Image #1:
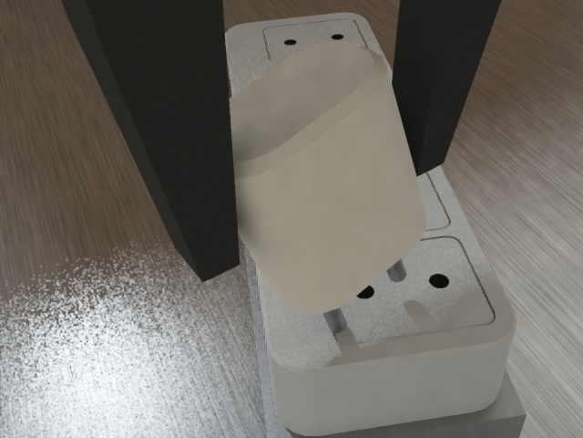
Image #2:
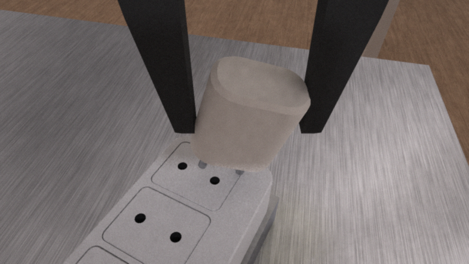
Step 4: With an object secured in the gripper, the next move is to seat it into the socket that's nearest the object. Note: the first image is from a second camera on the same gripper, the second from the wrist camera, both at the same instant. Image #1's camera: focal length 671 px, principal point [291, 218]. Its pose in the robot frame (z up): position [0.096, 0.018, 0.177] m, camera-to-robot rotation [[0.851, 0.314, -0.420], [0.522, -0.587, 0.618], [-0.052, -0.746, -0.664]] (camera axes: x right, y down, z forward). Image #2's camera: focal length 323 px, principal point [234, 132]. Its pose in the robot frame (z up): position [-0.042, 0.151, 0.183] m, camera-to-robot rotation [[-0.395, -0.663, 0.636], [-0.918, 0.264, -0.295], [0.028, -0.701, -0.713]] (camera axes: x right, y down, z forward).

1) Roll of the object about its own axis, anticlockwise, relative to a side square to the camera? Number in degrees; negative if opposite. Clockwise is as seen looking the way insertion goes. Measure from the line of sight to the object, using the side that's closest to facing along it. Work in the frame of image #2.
20

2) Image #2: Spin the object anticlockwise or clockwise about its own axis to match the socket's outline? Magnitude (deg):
27 deg clockwise

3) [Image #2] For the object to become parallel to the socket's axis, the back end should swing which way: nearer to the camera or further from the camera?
Further

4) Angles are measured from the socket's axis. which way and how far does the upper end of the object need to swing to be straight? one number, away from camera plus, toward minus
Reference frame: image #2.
+8°

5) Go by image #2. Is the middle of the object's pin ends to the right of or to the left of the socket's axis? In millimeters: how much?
11.3 mm right

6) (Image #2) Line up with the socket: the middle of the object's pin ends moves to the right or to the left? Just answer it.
Left

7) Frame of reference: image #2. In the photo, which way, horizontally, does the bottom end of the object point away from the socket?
Left

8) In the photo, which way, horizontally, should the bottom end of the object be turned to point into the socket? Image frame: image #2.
Right
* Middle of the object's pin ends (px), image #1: [368, 300]
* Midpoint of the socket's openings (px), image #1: [401, 286]
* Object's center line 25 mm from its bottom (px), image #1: [340, 232]
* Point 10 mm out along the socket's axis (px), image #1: [404, 257]
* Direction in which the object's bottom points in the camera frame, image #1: [0.32, 0.67, 0.67]
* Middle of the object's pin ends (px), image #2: [220, 168]
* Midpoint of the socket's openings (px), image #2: [198, 173]
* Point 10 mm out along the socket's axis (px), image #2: [197, 160]
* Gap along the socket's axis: 3.0 mm
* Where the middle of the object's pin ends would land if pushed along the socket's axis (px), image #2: [220, 172]
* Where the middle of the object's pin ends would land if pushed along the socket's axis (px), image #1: [368, 309]

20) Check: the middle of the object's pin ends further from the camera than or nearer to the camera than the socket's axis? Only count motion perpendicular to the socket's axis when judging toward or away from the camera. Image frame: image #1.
Nearer

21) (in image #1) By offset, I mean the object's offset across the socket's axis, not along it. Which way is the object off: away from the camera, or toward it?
toward

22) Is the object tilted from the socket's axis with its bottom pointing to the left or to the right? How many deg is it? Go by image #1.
15 deg right

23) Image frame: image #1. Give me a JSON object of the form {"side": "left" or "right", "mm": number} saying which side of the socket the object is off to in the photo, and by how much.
{"side": "left", "mm": 7.7}
